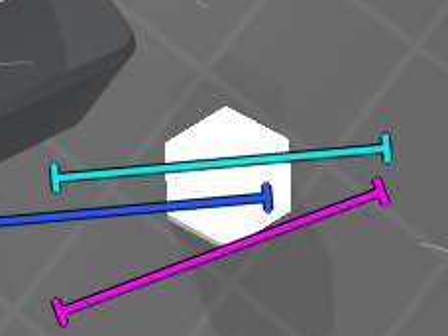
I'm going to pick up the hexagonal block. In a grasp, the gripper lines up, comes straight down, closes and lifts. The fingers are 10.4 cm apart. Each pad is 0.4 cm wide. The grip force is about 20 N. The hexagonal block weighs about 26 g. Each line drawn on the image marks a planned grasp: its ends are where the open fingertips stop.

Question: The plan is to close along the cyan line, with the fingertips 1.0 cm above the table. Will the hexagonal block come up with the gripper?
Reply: Yes
